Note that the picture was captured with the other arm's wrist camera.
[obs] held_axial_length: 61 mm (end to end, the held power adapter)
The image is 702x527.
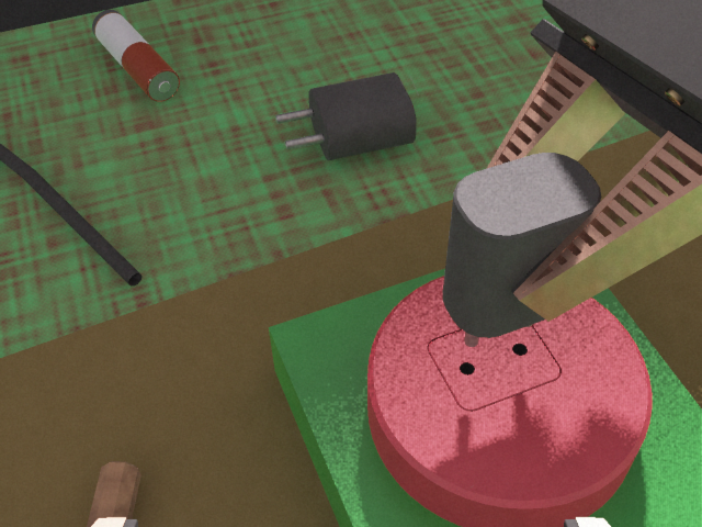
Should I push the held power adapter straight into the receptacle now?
Yes. It's lined up and straight, so slide it straight in.
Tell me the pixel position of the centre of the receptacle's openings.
(493, 359)
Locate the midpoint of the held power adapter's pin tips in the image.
(498, 332)
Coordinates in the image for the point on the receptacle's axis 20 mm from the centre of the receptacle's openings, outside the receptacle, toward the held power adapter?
(501, 322)
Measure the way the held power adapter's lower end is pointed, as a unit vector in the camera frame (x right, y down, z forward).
[0.01, 0.64, 0.77]
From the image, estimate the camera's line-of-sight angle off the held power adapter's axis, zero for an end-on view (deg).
36°
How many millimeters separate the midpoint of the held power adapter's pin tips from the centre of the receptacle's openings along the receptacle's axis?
14.4 mm
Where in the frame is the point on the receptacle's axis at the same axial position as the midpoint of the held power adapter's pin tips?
(499, 332)
